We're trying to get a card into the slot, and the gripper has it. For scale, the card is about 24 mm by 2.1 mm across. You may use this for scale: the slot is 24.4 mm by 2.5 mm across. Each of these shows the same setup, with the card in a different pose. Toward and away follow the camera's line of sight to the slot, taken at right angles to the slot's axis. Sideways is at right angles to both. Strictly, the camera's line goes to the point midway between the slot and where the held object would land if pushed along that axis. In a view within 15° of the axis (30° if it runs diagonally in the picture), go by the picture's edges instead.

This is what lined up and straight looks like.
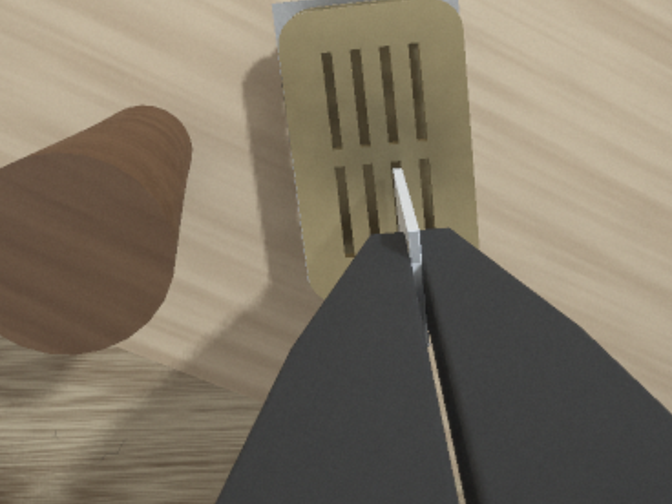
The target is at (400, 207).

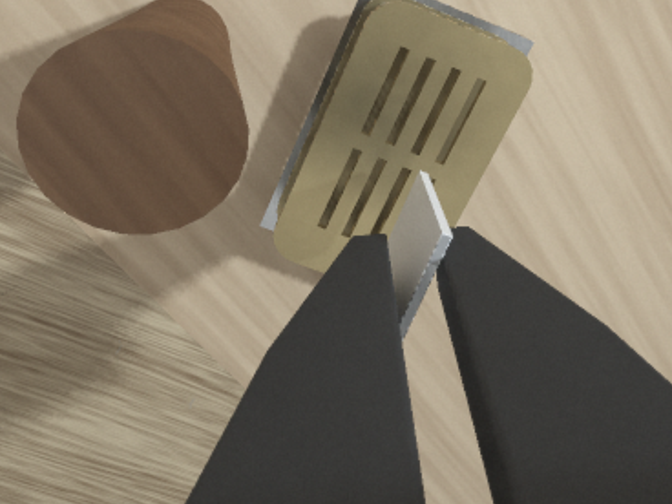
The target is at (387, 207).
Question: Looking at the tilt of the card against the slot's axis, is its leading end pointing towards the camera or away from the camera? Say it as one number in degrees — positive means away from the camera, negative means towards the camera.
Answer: 6
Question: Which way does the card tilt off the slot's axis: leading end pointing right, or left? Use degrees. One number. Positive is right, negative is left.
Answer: 1
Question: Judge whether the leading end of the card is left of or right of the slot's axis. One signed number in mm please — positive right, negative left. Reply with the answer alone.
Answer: 3
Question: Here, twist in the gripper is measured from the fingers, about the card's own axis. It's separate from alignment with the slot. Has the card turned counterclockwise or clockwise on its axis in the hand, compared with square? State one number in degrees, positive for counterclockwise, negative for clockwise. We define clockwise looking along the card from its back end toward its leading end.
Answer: -28
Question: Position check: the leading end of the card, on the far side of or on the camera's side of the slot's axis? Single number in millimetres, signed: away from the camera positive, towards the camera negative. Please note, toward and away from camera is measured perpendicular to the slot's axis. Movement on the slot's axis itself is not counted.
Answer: -3
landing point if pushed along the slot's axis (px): (397, 193)

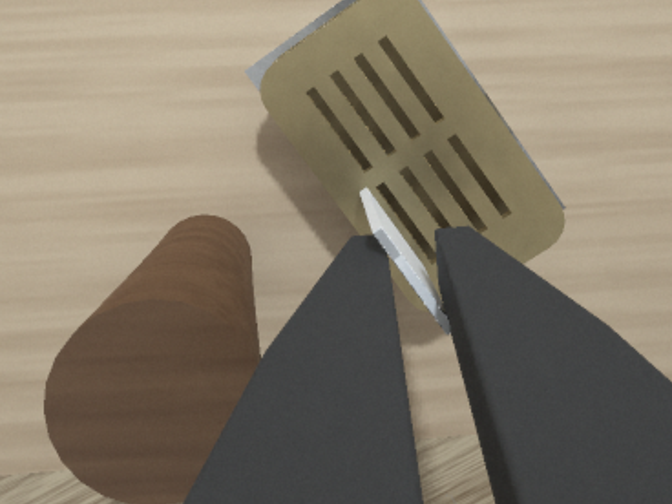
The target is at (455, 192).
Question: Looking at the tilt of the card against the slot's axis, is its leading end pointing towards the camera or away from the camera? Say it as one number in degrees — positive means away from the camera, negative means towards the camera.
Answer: 6
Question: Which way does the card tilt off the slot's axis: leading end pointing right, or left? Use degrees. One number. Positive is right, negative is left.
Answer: -5
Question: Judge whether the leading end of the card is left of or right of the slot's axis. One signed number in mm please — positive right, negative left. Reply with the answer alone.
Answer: -18
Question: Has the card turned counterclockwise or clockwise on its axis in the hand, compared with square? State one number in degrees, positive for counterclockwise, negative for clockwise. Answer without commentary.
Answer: 30
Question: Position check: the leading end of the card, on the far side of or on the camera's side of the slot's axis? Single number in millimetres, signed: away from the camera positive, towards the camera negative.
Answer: 3
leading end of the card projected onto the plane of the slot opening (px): (391, 227)

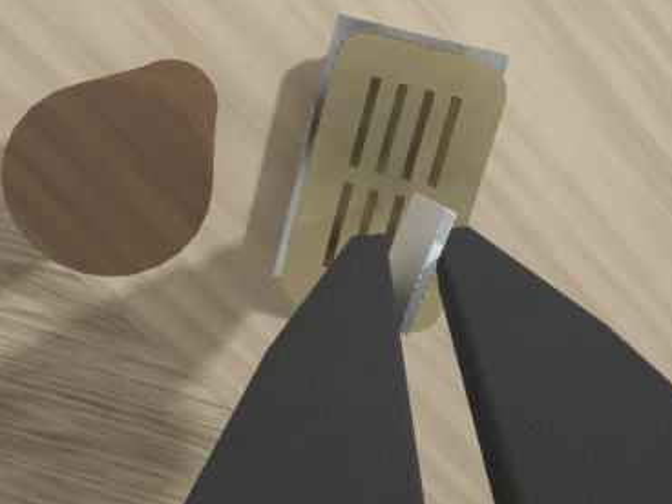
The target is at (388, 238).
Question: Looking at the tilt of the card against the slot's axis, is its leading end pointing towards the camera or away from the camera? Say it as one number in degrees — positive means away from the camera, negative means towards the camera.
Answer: 15
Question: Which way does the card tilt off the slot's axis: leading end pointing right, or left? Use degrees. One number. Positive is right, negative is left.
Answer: -7
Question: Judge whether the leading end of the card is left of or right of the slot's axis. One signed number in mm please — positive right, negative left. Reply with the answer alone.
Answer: 2
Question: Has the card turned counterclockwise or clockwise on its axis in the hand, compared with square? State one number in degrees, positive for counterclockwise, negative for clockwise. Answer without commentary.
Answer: -30
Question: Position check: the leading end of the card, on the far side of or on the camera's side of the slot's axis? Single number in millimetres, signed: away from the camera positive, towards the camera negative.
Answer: -5
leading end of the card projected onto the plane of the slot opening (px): (395, 221)

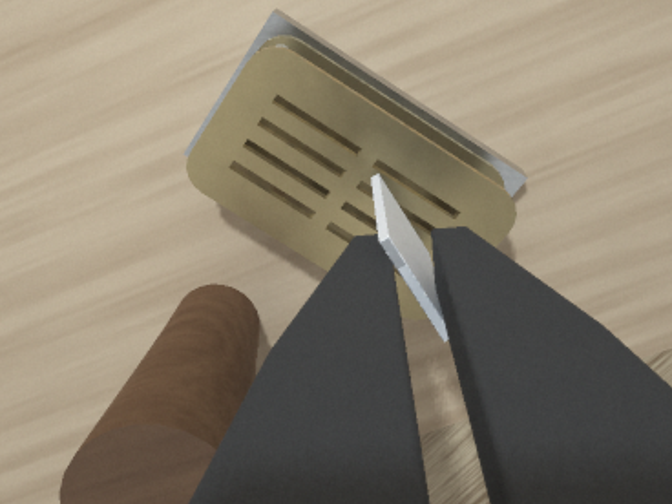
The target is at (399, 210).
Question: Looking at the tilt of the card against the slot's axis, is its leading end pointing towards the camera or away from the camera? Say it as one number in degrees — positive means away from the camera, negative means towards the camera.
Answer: 4
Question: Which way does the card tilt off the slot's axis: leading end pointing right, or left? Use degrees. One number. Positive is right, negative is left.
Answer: -4
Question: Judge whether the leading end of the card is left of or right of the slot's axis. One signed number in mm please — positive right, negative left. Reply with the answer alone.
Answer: 0
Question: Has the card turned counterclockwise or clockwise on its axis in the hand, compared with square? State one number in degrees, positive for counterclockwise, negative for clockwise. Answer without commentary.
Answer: 25
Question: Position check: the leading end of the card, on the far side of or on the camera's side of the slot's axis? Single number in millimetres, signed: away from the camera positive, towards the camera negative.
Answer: 0
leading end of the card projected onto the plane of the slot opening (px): (399, 210)

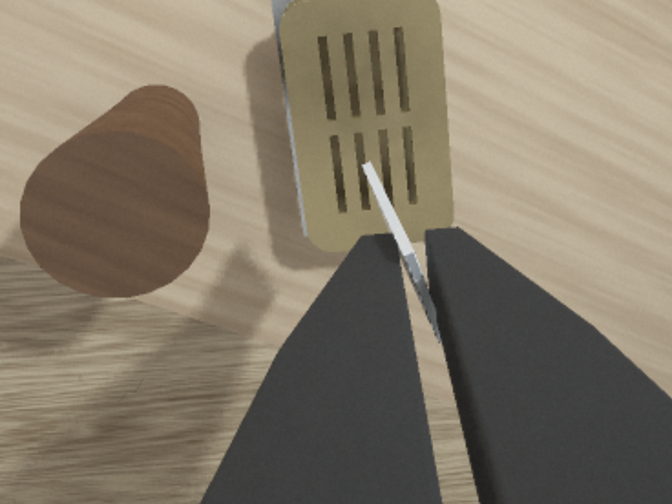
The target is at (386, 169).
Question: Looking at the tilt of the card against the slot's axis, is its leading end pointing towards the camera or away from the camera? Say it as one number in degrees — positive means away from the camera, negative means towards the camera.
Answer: -9
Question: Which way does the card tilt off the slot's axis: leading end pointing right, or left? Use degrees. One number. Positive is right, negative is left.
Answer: -5
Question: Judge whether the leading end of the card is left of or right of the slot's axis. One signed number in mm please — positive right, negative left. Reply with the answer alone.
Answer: -4
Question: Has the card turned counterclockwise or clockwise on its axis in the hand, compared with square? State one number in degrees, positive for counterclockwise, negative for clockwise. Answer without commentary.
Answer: 13
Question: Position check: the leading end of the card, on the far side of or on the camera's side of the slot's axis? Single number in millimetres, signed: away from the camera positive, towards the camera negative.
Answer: -5
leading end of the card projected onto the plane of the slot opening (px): (368, 157)

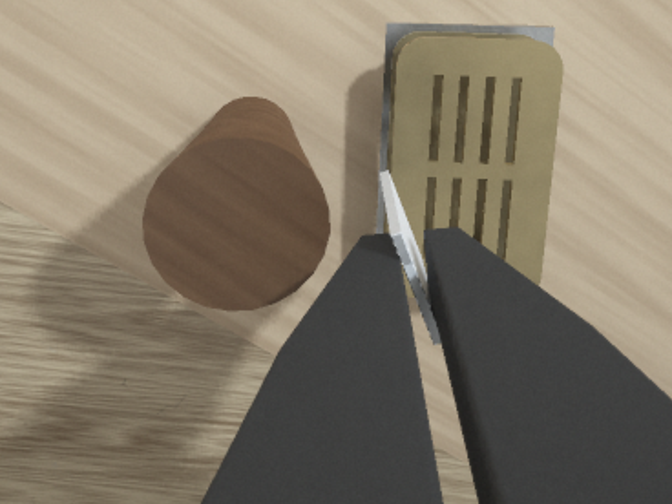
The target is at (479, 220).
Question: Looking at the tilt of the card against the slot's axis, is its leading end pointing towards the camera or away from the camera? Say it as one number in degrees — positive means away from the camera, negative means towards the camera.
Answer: 0
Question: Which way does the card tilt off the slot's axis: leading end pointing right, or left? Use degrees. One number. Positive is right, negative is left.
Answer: 0
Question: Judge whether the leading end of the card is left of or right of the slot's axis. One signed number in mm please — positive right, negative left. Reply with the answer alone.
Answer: -18
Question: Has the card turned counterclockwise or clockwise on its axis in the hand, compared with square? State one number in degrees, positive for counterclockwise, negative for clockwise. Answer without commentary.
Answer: 14
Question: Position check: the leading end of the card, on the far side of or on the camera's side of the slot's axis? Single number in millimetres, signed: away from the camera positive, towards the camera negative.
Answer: -19
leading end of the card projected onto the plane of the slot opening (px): (393, 182)

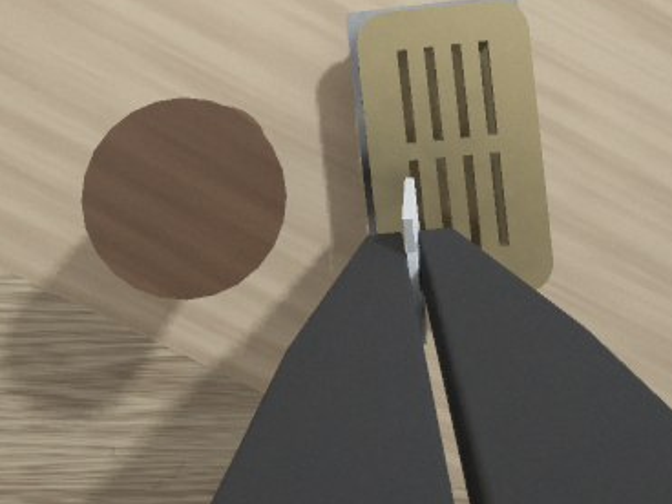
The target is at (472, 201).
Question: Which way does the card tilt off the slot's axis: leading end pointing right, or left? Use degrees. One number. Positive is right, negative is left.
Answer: 6
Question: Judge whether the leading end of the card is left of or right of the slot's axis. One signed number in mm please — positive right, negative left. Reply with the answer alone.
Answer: -16
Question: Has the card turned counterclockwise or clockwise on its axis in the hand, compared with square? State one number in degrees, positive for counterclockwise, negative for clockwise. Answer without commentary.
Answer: 0
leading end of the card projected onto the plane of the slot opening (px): (410, 215)
